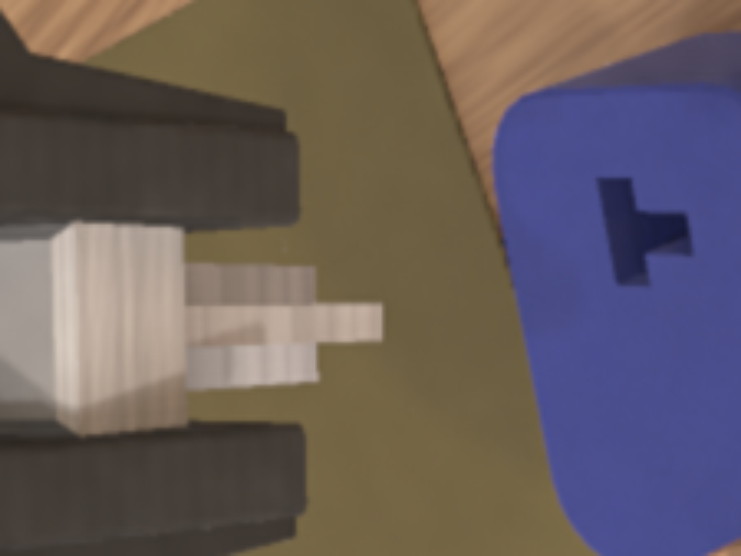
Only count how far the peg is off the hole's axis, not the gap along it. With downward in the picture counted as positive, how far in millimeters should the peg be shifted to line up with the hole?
+3 mm
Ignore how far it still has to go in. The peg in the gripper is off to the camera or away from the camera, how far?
To the camera, 1 mm.
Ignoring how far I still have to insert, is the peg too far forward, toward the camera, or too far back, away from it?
It's too far forward.
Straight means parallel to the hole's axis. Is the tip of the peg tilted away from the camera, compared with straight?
Yes
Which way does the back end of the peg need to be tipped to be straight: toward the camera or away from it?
The back end needs to be tipped away from the camera.
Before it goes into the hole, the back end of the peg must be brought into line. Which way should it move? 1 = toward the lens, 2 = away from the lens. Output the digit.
2
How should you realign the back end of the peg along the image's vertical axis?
Tilt it down
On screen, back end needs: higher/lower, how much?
Lower, 10°
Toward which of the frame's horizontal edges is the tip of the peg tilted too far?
Toward the bottom edge
